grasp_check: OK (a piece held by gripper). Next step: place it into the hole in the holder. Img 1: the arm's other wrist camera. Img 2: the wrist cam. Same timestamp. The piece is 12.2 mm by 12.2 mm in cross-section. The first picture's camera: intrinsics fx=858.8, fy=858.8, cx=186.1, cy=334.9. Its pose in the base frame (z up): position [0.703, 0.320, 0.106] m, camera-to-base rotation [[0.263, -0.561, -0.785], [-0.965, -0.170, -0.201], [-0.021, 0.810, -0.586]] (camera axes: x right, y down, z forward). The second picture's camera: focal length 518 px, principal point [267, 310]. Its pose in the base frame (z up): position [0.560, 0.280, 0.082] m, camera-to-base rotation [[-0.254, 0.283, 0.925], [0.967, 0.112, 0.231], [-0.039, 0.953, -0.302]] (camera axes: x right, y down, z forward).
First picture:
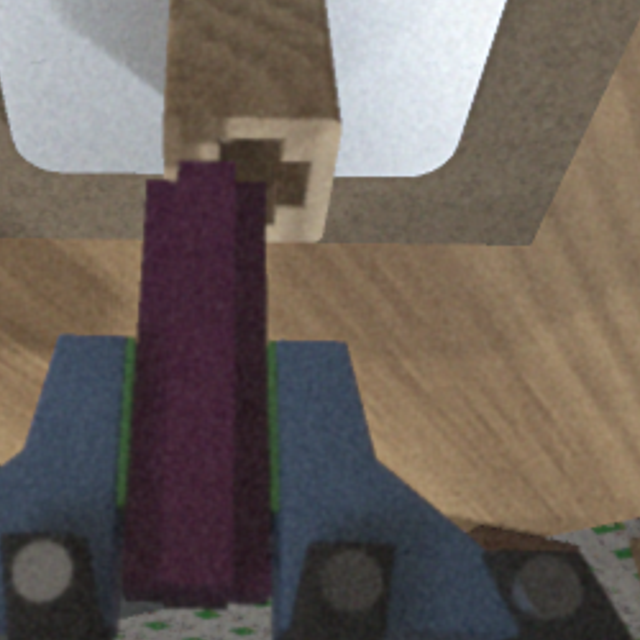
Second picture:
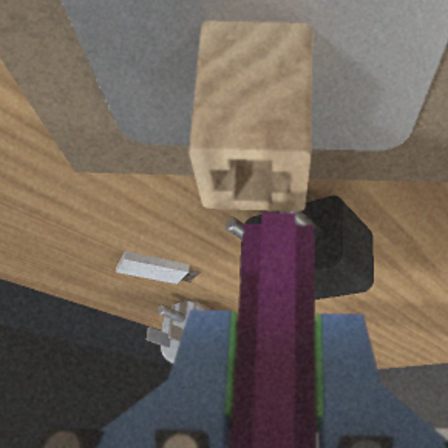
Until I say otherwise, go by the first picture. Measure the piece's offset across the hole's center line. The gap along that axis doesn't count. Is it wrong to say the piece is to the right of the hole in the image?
Yes
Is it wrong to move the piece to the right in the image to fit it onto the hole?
No
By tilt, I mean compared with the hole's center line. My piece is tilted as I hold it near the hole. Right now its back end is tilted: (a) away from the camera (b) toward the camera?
a
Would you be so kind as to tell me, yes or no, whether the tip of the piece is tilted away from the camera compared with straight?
No
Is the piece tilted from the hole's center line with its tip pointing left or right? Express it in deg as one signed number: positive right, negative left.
1
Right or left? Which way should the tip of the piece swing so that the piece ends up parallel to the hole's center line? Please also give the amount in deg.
left, 1°
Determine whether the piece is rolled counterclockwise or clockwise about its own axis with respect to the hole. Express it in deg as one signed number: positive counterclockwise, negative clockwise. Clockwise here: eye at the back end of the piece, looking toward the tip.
0
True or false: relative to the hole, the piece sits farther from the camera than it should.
False
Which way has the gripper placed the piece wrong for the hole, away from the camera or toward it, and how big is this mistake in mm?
Toward the camera, 5.2 mm.
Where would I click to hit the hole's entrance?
[247, 184]
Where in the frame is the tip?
[205, 197]
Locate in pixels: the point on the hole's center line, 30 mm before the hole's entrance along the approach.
[254, 409]
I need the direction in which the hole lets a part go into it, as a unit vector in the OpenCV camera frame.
[0.02, -0.81, 0.59]
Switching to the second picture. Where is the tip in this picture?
[278, 234]
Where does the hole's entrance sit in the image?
[251, 182]
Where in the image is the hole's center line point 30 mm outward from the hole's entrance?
[242, 352]
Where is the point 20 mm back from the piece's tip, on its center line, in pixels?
[275, 336]
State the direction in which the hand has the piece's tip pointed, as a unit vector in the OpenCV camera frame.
[0.03, -0.89, 0.45]
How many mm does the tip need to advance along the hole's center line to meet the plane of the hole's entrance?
7.1 mm
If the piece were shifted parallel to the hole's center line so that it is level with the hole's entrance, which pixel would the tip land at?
[279, 198]
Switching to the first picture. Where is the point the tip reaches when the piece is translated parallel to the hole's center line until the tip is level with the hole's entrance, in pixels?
[206, 150]
